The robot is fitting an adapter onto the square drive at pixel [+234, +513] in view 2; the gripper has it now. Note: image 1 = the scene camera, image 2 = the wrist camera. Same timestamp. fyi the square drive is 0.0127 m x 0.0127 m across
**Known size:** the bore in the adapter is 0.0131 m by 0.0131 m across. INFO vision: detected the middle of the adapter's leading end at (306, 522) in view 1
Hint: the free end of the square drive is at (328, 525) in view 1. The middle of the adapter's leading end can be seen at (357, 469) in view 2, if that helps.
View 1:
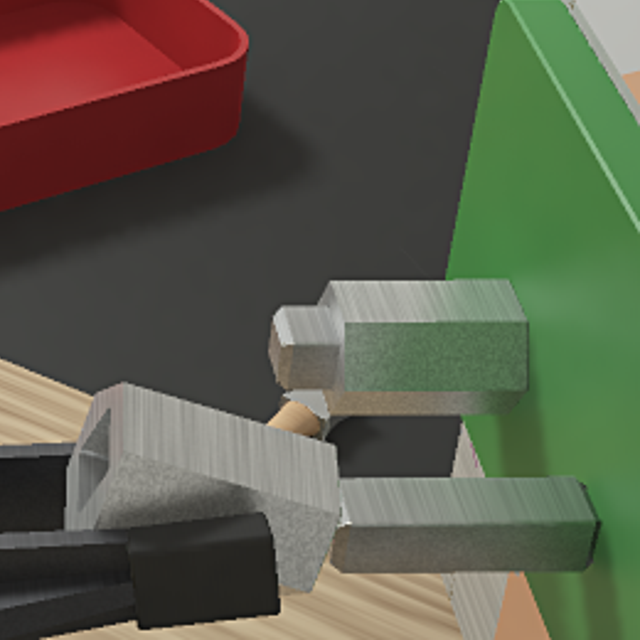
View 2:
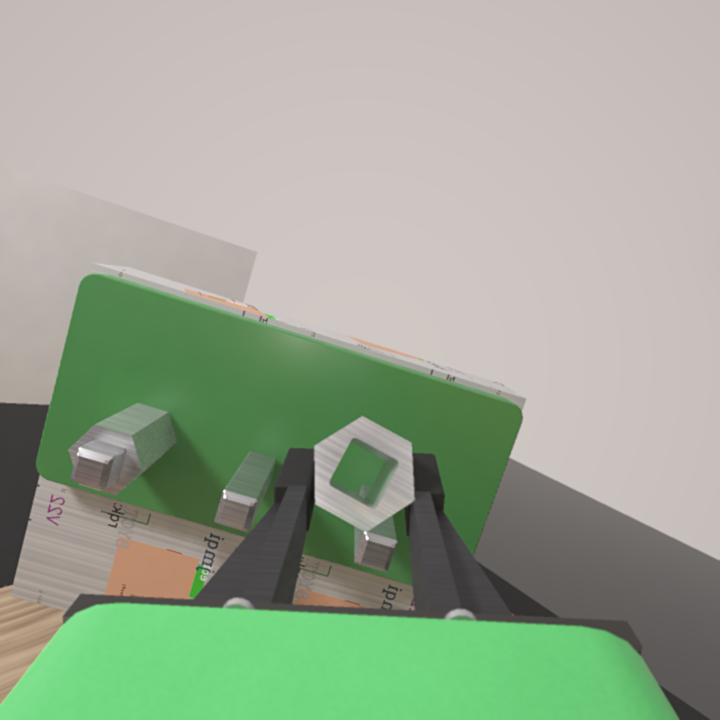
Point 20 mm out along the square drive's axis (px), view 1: (219, 526)
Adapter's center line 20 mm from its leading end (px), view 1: (192, 488)
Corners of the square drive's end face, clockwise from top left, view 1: (325, 484), (337, 524), (330, 567), (318, 527)
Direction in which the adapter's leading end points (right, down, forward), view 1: [0.94, 0.30, 0.14]
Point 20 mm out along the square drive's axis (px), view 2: (219, 541)
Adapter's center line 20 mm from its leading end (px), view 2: (360, 471)
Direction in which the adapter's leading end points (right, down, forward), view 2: [-0.05, 0.19, 0.98]
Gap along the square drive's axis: 14.9 mm
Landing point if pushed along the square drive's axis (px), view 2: (356, 454)
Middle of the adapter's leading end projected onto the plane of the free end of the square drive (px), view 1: (397, 521)
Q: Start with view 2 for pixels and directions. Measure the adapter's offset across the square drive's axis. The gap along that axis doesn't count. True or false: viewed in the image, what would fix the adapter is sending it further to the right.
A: False
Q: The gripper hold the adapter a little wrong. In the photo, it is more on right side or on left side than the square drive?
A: Right side
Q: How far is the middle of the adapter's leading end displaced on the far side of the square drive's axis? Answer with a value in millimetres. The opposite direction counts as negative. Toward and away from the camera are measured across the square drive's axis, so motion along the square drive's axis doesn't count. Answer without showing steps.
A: -33.0
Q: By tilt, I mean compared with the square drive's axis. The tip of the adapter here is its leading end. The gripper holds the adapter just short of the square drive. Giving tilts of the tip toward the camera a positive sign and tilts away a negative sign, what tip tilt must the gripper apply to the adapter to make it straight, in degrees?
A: +18°
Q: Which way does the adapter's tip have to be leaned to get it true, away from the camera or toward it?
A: Toward
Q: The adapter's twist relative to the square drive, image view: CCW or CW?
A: CW
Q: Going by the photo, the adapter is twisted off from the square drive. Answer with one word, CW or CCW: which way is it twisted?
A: CW
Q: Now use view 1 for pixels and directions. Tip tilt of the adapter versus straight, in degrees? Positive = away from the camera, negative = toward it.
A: +10°
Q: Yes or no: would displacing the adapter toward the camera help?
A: No
